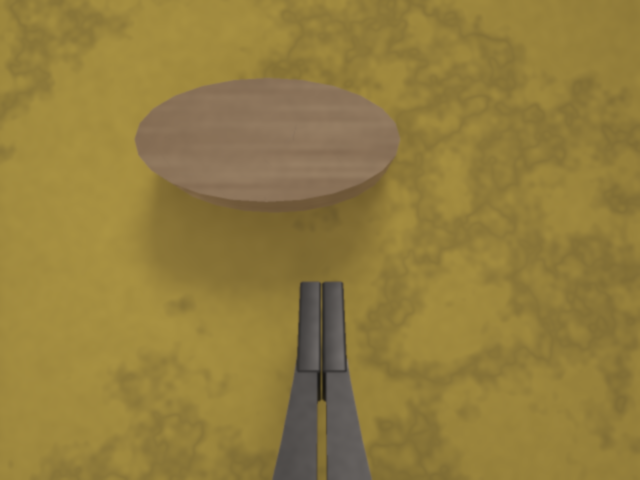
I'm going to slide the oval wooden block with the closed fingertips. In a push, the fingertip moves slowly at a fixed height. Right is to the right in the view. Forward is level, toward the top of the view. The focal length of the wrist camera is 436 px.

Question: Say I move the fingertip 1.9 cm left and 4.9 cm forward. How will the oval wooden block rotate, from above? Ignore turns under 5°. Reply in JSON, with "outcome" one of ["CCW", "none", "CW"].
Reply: {"outcome": "none"}
